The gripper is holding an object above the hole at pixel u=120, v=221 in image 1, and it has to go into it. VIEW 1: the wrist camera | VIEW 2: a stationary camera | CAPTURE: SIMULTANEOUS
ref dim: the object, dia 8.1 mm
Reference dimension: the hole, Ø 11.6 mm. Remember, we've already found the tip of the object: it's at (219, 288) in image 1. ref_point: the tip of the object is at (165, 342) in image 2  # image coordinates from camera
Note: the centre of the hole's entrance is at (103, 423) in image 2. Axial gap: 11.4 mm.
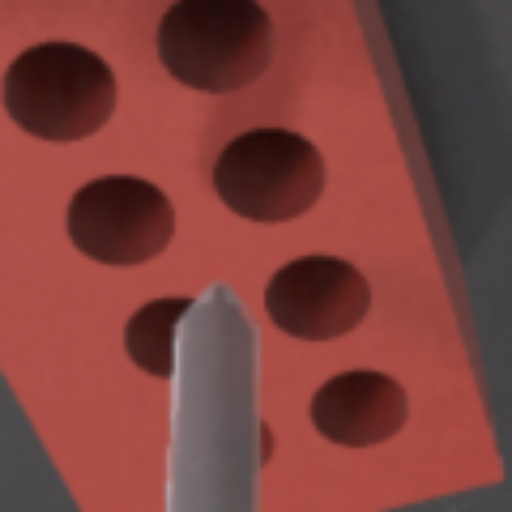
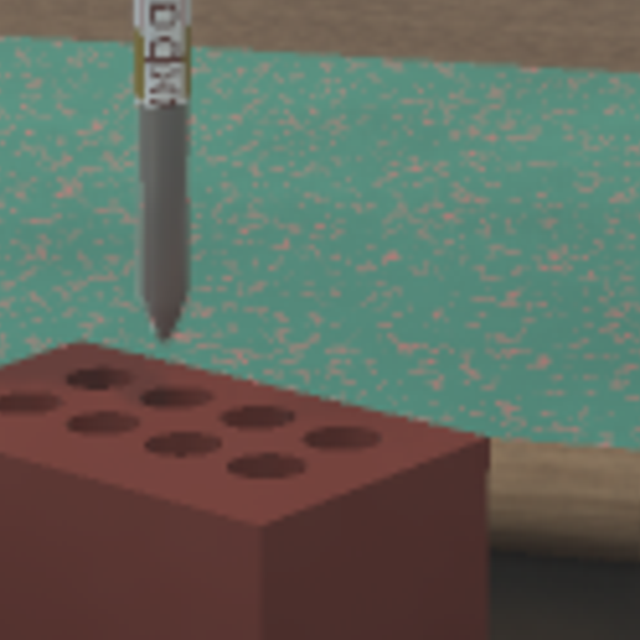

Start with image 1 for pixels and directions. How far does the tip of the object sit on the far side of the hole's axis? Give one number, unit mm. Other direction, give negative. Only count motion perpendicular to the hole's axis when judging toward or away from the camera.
0
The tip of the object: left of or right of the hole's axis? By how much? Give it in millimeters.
Right, 10 mm
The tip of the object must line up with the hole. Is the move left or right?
Left
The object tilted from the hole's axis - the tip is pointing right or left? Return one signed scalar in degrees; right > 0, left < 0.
1
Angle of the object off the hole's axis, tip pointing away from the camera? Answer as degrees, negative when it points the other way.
-3
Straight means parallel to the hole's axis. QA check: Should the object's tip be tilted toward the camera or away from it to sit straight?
The tip should be tilted 3° away from the camera.
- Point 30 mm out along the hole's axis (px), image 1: (103, 398)
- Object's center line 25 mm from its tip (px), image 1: (214, 462)
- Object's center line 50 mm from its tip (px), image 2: (162, 23)
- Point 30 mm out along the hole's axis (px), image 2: (98, 234)
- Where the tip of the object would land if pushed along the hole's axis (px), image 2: (166, 413)
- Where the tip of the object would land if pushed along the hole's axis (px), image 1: (220, 227)
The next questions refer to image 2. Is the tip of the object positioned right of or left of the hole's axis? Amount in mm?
Right, 10 mm
